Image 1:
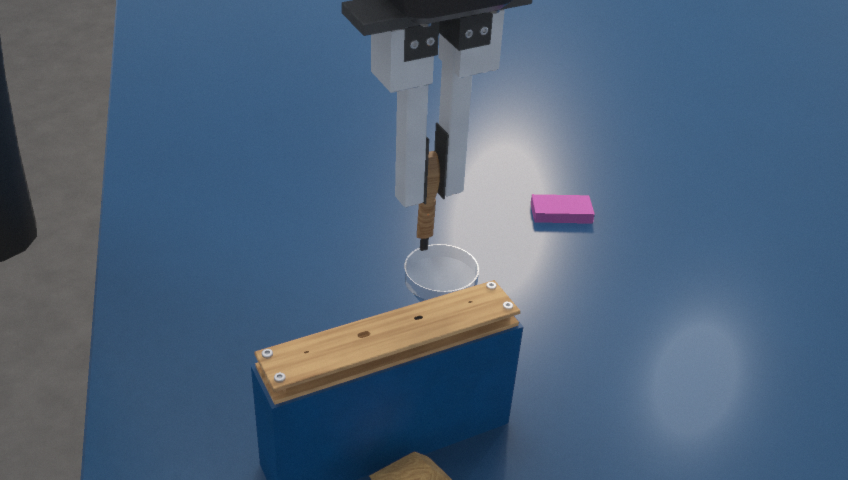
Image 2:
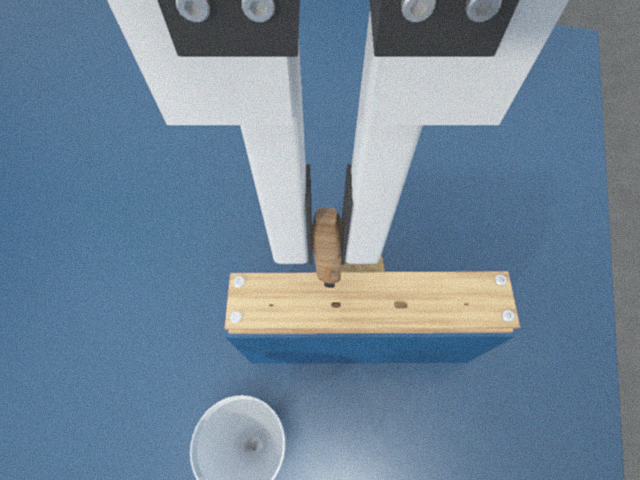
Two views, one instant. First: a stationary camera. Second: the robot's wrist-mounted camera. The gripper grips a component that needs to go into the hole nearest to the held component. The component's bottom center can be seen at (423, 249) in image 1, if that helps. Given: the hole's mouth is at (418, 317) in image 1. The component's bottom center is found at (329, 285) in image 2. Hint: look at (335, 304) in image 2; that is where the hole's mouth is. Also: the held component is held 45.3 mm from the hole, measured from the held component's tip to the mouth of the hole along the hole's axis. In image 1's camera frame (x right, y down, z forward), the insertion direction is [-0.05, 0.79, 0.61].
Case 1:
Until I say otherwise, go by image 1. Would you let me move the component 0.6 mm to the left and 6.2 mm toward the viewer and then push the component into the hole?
Not yet. Roll the component 8 degrees anticlockwise, as seen from its upper end. Then make that move, and slide it straight in.

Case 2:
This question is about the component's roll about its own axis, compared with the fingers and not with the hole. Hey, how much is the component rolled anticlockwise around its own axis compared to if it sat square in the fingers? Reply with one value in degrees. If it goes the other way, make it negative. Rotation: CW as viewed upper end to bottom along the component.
-8
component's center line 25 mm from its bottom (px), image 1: (426, 212)
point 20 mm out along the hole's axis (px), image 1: (420, 291)
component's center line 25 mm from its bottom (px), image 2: (328, 263)
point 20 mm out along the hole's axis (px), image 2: (336, 292)
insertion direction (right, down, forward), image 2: [0.02, 0.43, 0.90]
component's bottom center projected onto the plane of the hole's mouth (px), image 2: (329, 314)
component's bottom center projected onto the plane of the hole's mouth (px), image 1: (419, 310)

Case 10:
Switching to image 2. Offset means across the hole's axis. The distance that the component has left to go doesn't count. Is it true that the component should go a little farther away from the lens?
Yes

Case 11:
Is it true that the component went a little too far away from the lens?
No
